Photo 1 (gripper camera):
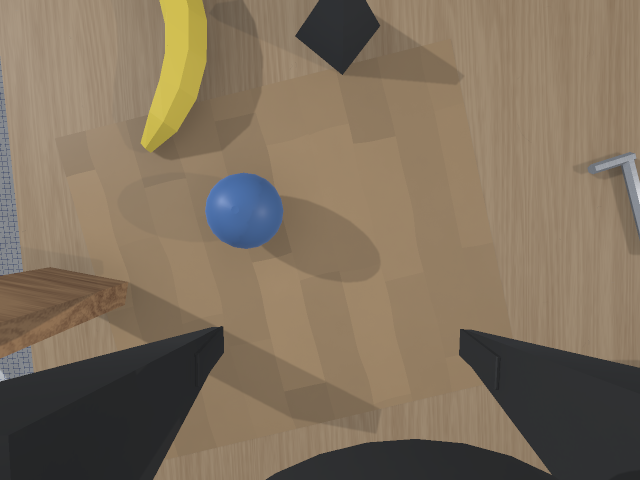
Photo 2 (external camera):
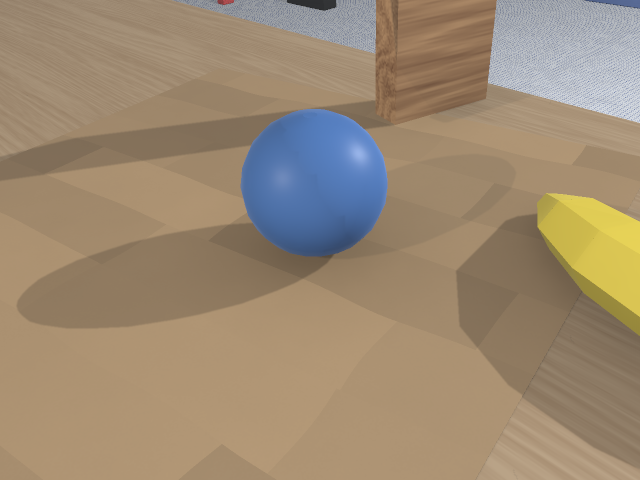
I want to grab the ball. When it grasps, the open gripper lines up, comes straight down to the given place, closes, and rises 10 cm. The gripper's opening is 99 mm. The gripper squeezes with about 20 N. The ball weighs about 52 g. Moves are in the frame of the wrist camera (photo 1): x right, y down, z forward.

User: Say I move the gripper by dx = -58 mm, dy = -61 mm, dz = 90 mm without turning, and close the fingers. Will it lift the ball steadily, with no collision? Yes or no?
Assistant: Yes

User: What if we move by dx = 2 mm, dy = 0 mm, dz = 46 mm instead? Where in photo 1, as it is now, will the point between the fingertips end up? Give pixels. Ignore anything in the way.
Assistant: (340, 314)

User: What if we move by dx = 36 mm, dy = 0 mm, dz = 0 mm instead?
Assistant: (427, 340)
